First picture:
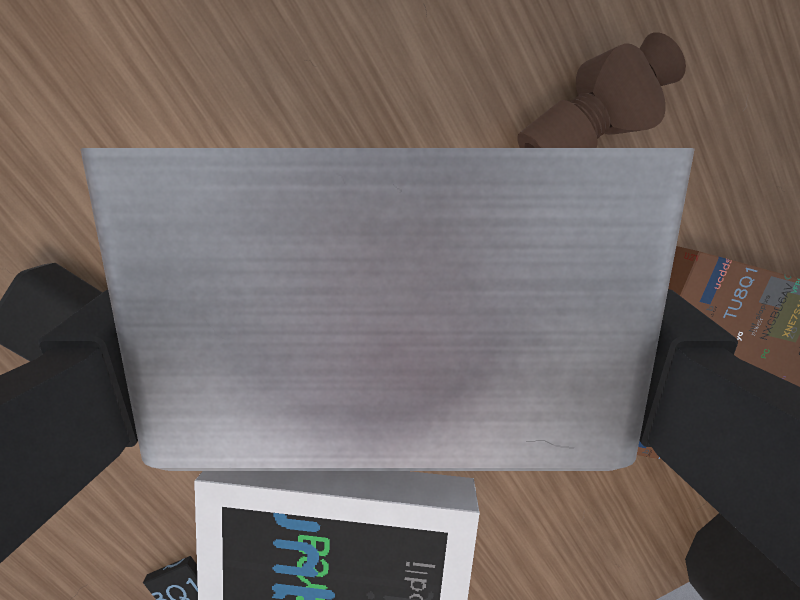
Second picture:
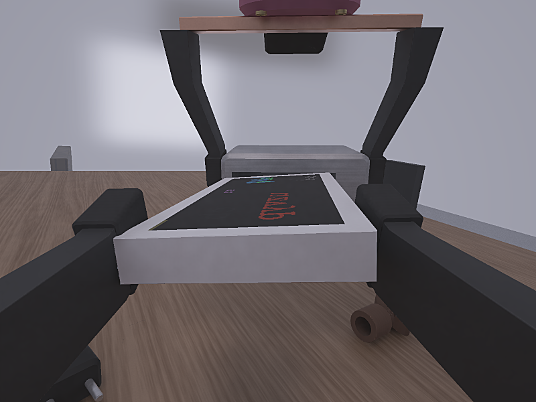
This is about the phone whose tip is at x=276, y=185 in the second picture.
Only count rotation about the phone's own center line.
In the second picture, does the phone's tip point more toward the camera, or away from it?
away
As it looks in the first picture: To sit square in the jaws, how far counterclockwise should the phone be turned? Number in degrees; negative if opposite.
+3.2
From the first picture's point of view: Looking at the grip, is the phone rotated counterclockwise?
no
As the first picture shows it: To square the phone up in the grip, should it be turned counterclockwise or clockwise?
counterclockwise
